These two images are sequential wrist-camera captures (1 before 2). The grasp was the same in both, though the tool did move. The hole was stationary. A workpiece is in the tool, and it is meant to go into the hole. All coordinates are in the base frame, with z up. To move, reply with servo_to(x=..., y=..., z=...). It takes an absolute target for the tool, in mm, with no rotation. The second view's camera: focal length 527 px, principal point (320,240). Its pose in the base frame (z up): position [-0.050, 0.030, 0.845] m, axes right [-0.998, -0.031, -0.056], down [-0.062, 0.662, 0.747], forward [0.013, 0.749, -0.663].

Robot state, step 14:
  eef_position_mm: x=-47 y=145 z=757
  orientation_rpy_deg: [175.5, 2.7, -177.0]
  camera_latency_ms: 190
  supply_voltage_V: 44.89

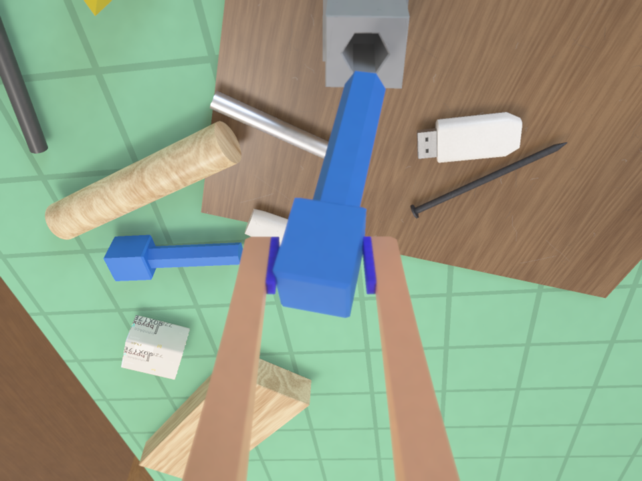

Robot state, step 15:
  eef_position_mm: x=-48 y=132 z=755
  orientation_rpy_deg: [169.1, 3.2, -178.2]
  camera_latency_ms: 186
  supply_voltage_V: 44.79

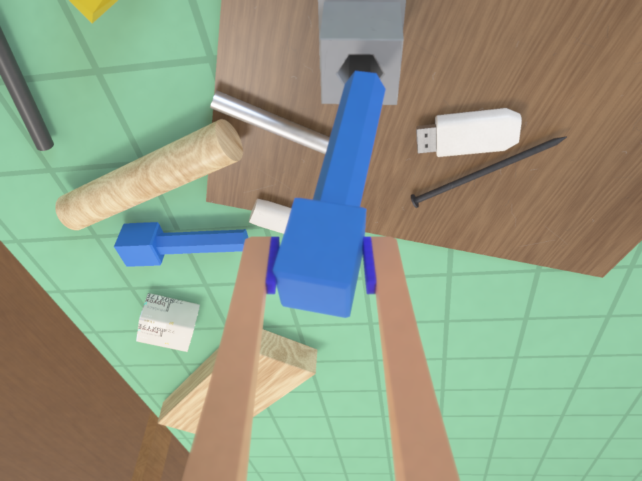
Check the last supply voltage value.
44.79 V
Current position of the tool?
x=-48 y=132 z=755
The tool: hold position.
servo_to(x=-48, y=132, z=755)
